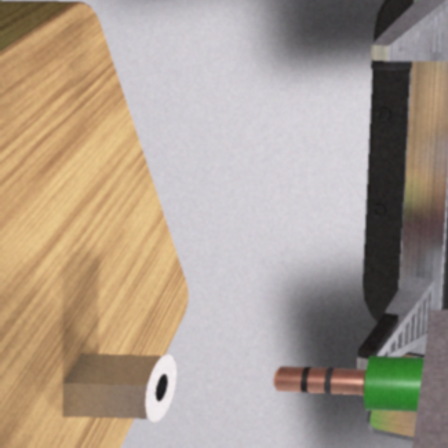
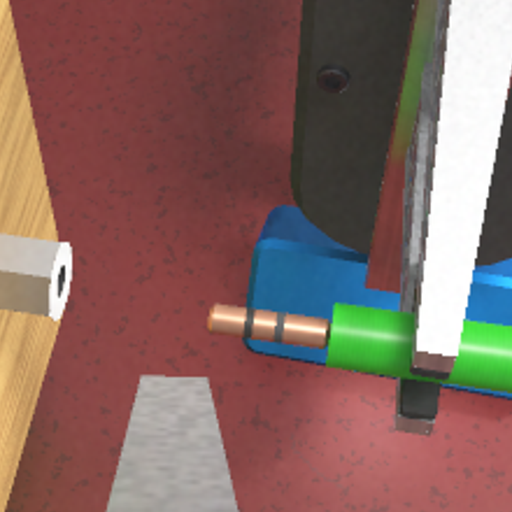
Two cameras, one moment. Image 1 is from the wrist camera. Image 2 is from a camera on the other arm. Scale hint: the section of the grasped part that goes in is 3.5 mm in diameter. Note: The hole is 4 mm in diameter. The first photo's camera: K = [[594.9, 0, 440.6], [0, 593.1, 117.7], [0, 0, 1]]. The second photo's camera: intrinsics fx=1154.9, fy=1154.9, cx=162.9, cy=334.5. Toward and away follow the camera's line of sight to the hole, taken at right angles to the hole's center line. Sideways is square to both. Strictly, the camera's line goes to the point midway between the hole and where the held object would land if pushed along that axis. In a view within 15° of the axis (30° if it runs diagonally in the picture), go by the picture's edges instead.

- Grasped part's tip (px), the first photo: (276, 378)
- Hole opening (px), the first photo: (161, 387)
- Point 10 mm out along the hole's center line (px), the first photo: (226, 389)
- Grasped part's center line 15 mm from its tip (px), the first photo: (375, 382)
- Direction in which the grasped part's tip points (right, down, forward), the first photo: [-1.00, -0.02, 0.04]
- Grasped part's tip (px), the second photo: (209, 318)
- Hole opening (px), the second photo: (60, 281)
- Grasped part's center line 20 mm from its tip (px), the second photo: (382, 342)
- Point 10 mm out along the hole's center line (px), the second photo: (144, 293)
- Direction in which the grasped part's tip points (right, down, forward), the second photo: [-0.98, -0.14, 0.13]
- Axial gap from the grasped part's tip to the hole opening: 18 mm
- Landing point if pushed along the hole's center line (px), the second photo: (61, 295)
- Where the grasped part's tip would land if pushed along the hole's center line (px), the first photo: (159, 375)

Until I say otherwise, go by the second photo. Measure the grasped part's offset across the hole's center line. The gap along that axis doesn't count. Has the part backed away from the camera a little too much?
Yes

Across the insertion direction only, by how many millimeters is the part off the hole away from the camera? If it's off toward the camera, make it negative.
+2 mm

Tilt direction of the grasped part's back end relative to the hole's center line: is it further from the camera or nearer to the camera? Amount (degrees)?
1 degree further

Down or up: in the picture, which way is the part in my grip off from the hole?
down

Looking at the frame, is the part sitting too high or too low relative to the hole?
Too low

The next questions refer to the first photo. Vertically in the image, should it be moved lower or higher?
Lower

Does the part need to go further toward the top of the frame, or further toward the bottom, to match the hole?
Further toward the bottom
